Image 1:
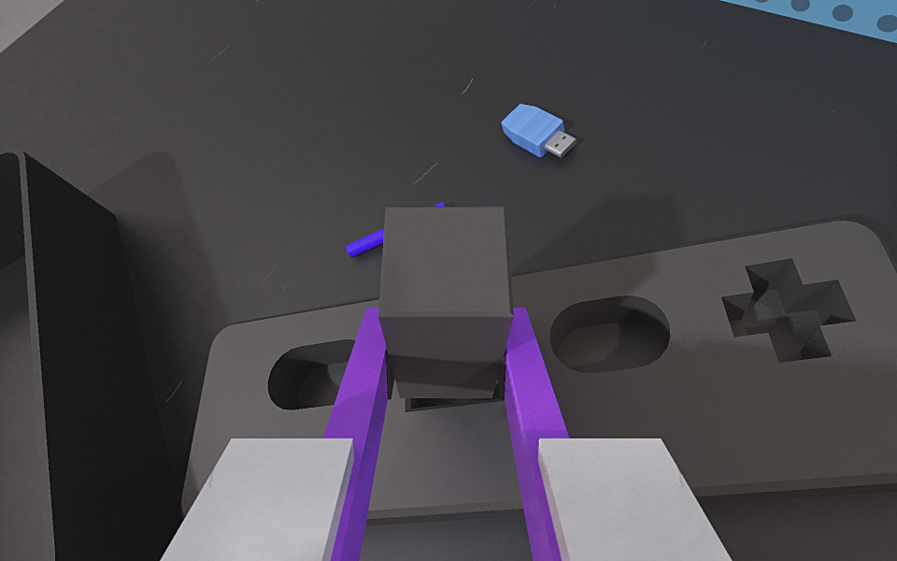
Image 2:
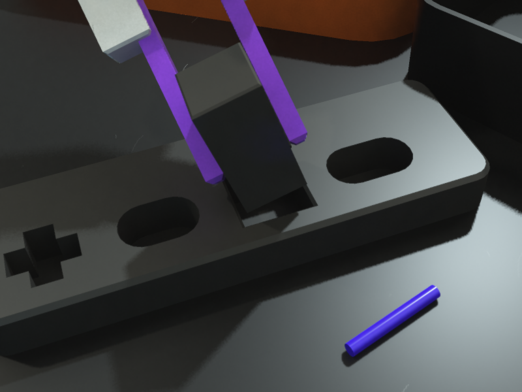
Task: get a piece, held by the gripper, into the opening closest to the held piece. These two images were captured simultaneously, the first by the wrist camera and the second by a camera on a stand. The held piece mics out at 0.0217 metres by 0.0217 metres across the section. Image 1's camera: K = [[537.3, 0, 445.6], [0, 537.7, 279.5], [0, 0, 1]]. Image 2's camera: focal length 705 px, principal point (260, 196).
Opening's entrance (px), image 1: (453, 355)
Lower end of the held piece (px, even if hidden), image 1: (446, 355)
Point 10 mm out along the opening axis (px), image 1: (442, 340)
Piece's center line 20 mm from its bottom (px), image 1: (446, 322)
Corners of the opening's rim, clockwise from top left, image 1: (409, 318), (496, 304), (505, 396), (408, 407)
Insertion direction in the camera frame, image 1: [0.29, 0.46, 0.84]
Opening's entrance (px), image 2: (267, 189)
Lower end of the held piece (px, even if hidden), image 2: (267, 177)
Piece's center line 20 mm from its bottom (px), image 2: (247, 139)
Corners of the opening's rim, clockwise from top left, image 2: (222, 175), (287, 156), (314, 204), (244, 225)
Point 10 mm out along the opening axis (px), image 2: (266, 168)
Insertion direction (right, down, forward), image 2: [0.05, 0.68, 0.73]
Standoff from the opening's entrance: 4.2 mm
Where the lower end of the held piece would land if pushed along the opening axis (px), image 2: (268, 185)
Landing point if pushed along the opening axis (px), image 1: (450, 361)

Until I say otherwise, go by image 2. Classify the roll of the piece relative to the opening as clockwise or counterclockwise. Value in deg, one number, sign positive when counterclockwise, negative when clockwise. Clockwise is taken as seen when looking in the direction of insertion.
-2.0

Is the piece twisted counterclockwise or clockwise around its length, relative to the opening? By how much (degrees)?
2.0° clockwise

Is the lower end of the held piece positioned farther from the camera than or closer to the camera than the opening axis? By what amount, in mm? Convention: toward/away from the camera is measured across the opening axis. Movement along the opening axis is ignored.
1.7 mm farther

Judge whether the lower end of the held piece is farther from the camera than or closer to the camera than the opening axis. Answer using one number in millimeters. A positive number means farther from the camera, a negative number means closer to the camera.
+1.7

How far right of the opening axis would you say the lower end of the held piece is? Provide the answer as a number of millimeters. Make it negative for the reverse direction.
+0.4

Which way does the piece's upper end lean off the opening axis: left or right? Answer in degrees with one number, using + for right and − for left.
-16.2

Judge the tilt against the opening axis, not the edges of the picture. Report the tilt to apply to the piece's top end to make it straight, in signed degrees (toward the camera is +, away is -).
-4.4°

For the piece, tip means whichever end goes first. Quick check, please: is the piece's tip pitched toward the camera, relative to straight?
No

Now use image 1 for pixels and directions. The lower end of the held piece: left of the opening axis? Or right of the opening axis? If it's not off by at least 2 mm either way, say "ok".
ok
